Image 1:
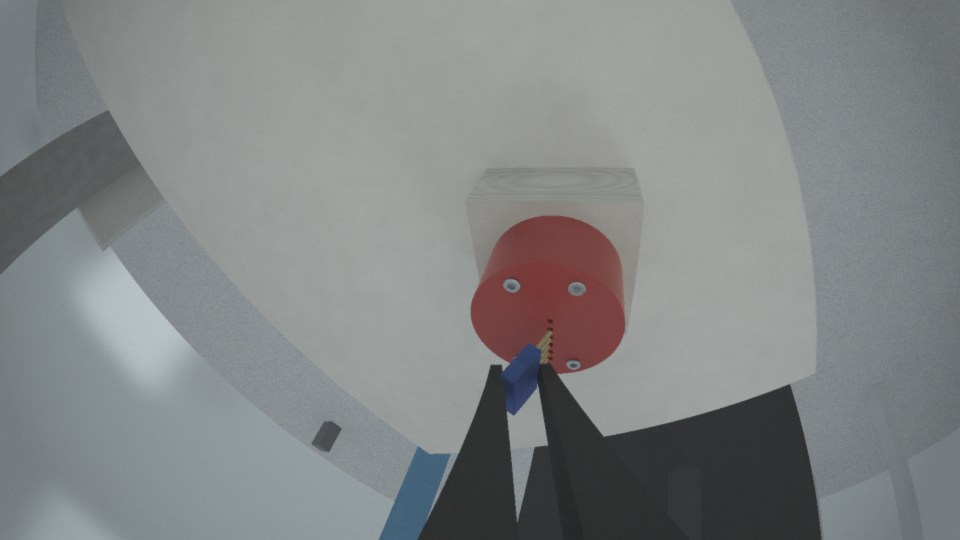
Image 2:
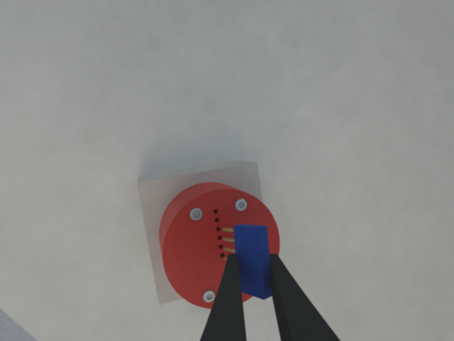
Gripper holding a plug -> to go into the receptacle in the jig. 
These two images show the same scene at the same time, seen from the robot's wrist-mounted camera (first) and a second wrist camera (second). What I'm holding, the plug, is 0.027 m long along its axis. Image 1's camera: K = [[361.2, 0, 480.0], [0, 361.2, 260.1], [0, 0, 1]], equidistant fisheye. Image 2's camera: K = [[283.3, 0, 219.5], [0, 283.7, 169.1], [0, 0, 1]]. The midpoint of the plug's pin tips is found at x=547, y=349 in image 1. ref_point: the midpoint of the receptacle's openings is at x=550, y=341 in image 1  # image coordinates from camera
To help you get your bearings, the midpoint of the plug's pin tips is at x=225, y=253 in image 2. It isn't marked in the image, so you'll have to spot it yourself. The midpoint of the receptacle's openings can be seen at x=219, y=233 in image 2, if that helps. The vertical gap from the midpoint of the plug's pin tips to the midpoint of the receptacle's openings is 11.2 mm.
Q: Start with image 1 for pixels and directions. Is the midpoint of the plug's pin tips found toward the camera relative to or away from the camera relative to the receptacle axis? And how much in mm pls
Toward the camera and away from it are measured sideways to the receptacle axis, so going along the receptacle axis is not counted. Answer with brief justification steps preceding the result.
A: Image 1: leading end at x=547, y=349, receptacle at x=550, y=341
Image 2: leading end at x=225, y=253, receptacle at x=219, y=233
Let g be the gap along the axis, d the offset away from image 1's camera, and s the offset to the right in image 1
s ≈ -0.4 mm
In image 1 it looks 3.5 mm out along the axis: 0.75 g + 0.66 d = 3.5
In image 2 it looks 9.8 mm out along the axis: 0.38 g - 0.71 d - 0.59 s = 9.8
Solving: g = 11.2 mm, d = -7.5 mm
=> toward, 7.5 mm
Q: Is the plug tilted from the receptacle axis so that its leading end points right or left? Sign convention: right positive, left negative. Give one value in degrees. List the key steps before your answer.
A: Leading end at x=547, y=349
20 mm back along its center line: x=519, y=383
If it were straight, that would be at x=540, y=388
The difference has a component of 22.2 px left
At about 2.58 px/mm, that's 22.2 / 2.58 = 8.6 mm
Its tail end leans asin(8.6 / 20) = 25° that way, so its leading end points right
=> 25
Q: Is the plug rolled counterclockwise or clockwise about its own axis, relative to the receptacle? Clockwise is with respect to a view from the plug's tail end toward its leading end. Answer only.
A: clockwise
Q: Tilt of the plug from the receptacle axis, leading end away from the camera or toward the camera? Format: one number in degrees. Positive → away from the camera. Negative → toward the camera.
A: -8
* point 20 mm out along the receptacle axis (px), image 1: x=543, y=376
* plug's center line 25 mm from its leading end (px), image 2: x=262, y=261
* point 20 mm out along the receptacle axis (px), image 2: x=229, y=245
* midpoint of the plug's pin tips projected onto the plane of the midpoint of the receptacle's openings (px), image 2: x=220, y=246
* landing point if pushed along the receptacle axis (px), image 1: x=551, y=330
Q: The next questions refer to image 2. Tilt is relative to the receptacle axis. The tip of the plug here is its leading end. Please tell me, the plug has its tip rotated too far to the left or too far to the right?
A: Too far to the left.
